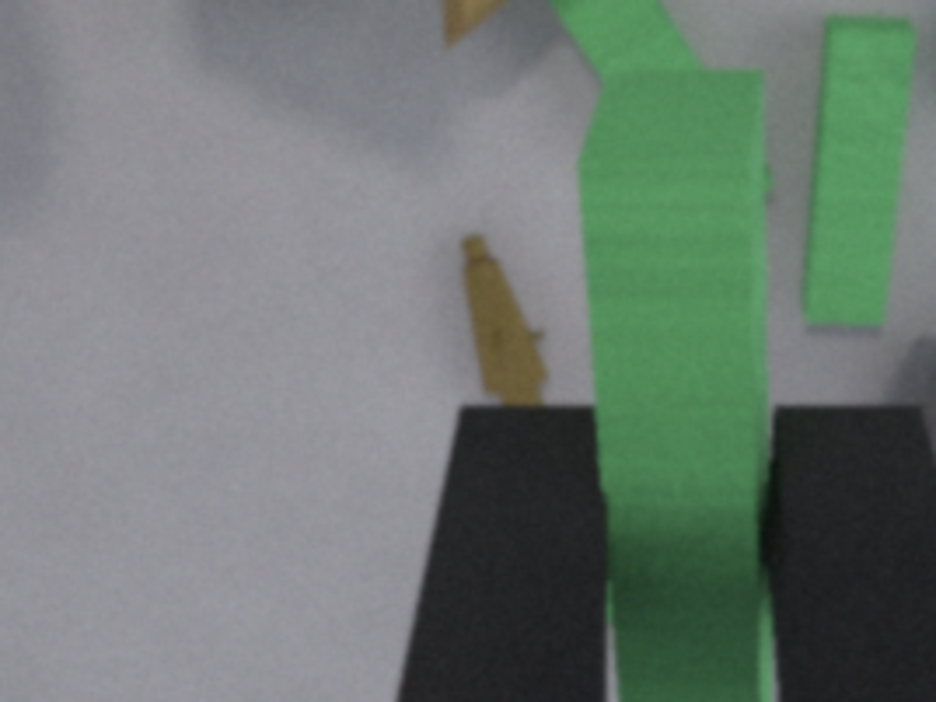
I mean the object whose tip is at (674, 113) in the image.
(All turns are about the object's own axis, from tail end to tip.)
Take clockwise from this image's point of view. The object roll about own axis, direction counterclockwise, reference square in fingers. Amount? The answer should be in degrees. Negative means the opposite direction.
-7
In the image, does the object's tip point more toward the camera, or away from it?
toward
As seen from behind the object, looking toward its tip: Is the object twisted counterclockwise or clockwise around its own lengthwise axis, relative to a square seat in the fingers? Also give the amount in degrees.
7° counterclockwise
